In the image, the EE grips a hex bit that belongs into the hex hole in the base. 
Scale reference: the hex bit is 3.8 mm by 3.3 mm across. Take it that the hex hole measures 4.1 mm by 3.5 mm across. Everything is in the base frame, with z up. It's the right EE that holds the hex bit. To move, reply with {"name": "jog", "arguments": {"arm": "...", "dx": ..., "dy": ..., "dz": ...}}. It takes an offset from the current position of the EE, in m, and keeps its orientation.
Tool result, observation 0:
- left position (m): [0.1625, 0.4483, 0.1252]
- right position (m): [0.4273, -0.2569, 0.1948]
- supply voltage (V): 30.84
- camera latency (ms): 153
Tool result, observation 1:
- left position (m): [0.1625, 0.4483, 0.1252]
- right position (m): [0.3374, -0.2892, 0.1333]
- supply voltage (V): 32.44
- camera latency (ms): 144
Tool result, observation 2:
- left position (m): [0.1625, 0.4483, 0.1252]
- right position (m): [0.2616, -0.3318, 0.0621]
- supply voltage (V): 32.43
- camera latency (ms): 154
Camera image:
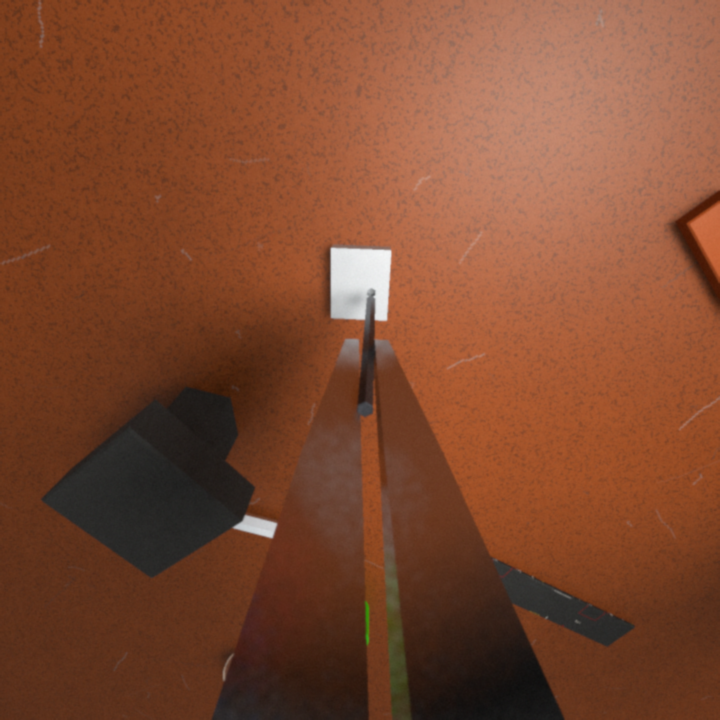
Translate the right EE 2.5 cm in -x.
{"name": "jog", "arguments": {"arm": "right", "dx": -0.0250, "dy": 0.0000, "dz": 0.0000}}
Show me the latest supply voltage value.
32.43 V
